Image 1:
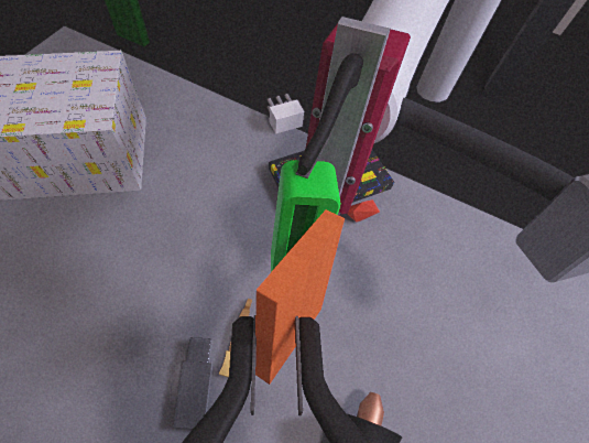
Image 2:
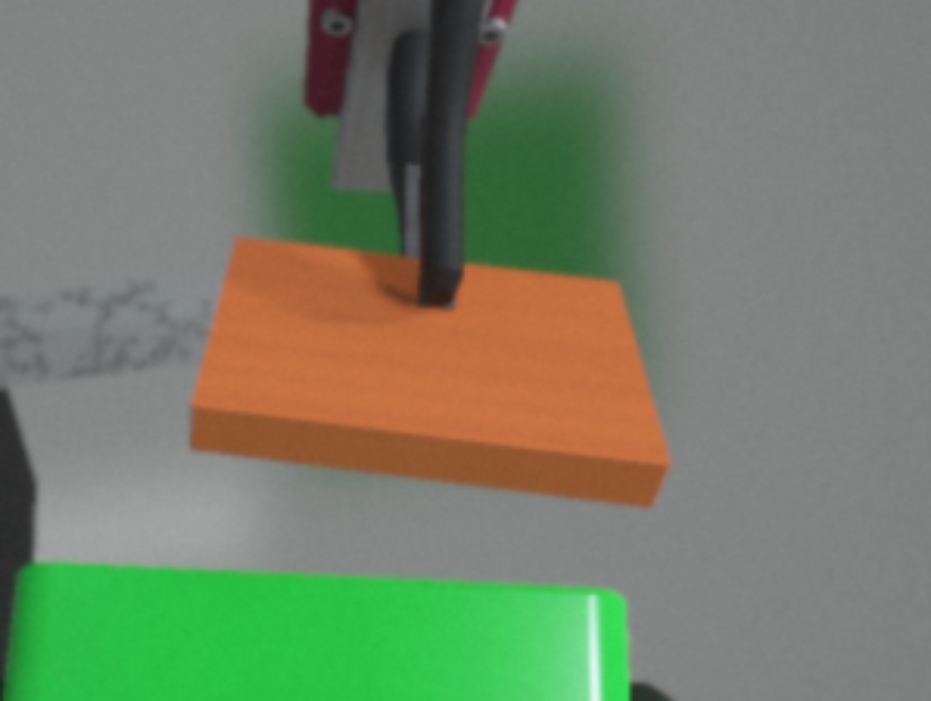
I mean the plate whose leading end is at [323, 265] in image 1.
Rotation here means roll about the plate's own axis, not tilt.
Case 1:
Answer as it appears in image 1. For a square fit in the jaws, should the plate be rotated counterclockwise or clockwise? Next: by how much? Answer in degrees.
1.6 deg counterclockwise
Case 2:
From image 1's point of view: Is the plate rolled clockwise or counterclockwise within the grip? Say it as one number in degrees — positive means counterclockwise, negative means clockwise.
-1.6
